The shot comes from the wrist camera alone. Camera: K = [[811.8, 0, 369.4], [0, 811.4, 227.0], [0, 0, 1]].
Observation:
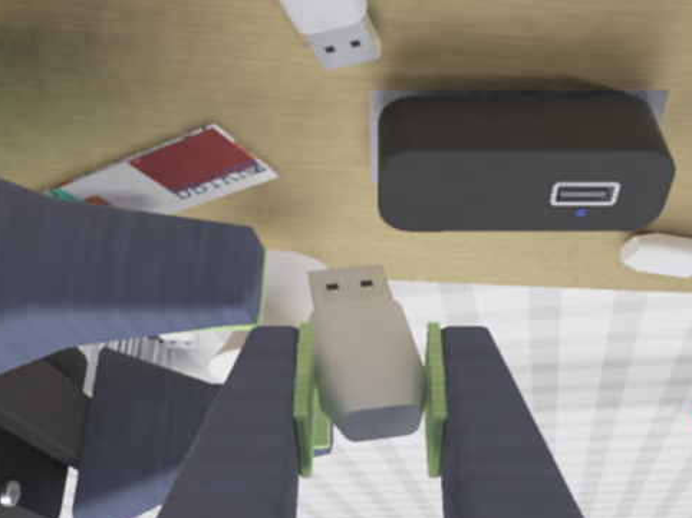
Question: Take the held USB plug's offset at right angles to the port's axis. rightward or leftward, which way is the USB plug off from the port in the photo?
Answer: leftward

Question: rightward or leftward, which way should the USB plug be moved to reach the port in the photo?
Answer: rightward

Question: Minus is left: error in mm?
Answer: -45 mm

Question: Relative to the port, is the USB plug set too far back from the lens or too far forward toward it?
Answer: Too far forward toward the lens, 29 mm.

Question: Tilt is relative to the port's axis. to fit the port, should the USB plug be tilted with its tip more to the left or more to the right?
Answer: right

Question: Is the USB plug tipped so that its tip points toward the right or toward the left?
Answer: Its tip points toward the left.

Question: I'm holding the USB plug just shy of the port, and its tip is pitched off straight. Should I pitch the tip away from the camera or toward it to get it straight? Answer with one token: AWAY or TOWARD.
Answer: TOWARD
